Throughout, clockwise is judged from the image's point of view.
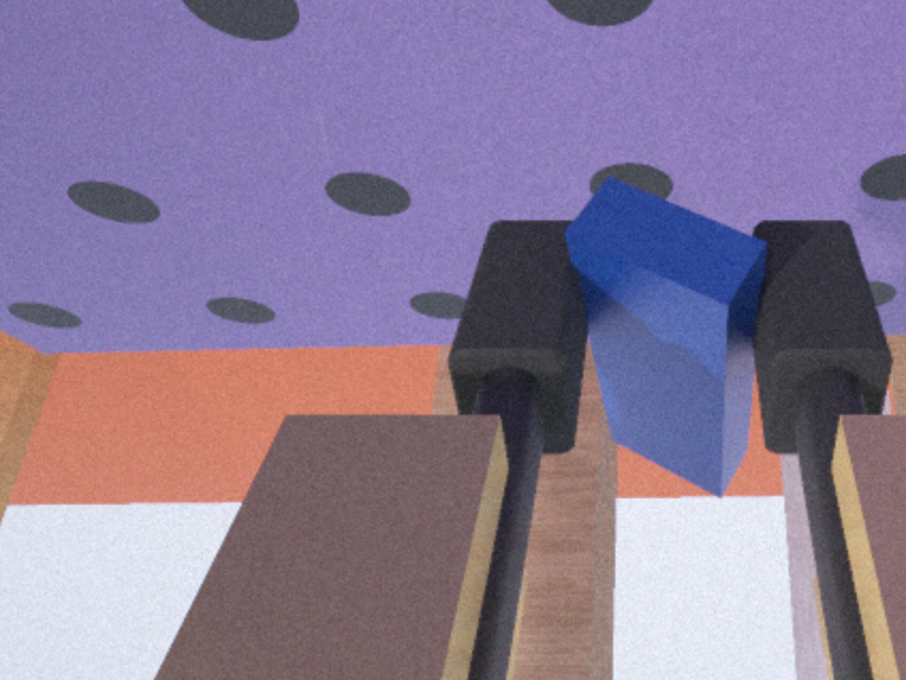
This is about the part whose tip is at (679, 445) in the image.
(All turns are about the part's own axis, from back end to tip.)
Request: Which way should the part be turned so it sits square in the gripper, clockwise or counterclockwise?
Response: Counterclockwise

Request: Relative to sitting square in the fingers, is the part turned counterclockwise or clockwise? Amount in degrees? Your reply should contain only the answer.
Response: Clockwise, 30 degrees
